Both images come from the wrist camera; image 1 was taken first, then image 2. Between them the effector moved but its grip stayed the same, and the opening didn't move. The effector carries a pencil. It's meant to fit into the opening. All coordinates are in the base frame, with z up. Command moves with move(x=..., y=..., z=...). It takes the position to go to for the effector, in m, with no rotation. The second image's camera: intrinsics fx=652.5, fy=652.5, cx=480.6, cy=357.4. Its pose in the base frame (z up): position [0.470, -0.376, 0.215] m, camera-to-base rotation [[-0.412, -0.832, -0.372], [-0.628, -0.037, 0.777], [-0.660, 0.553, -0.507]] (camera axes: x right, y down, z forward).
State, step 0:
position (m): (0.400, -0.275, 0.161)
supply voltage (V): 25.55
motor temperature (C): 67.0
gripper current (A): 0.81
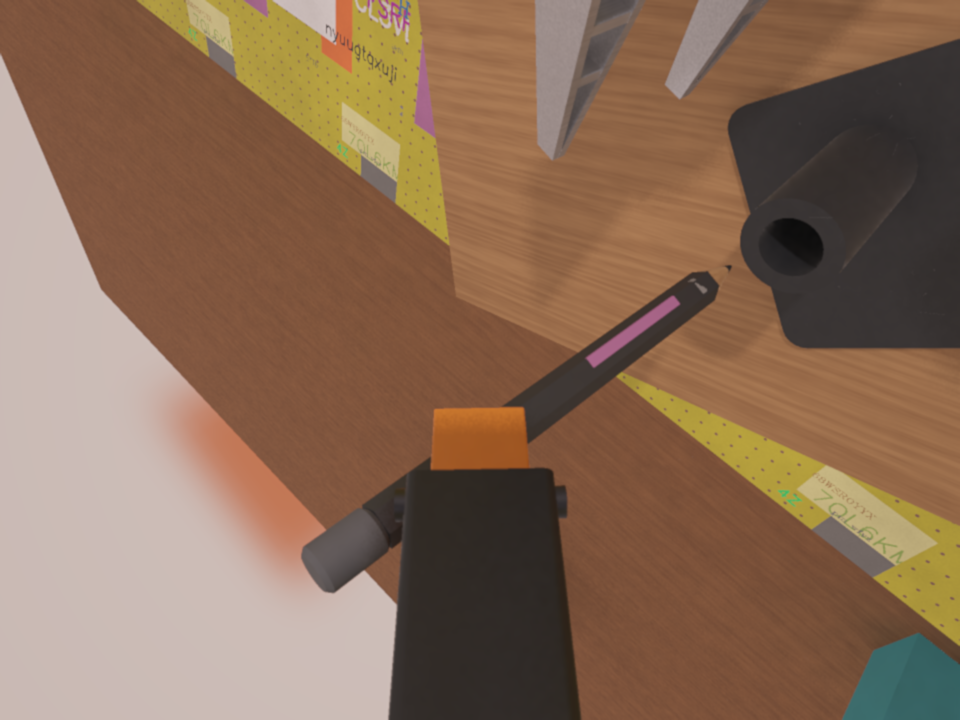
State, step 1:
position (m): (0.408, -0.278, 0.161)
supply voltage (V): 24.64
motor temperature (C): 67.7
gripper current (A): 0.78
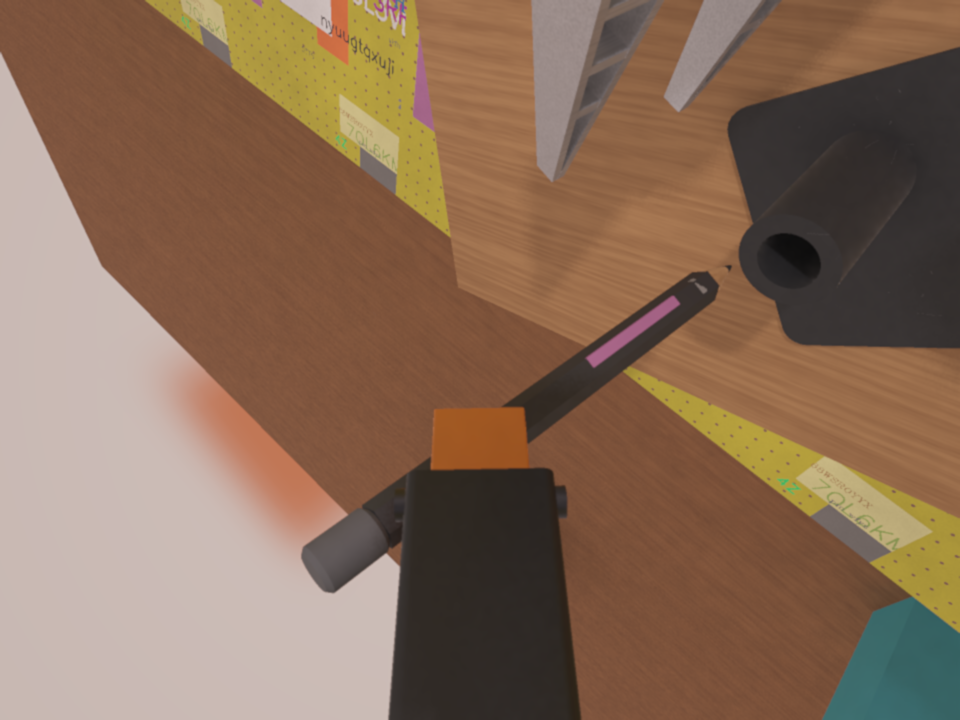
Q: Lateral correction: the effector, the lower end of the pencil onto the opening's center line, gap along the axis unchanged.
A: move(x=0.404, y=-0.289, z=0.161)
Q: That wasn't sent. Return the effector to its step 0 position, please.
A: move(x=0.400, y=-0.275, z=0.161)
